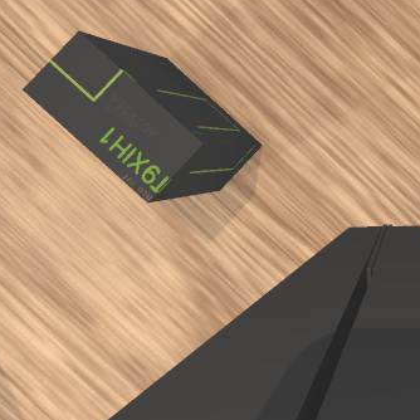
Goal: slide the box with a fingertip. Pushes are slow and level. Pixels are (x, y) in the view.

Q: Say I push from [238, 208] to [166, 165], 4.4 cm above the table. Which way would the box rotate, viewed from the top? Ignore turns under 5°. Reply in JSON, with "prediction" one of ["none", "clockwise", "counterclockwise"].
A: {"prediction": "clockwise"}
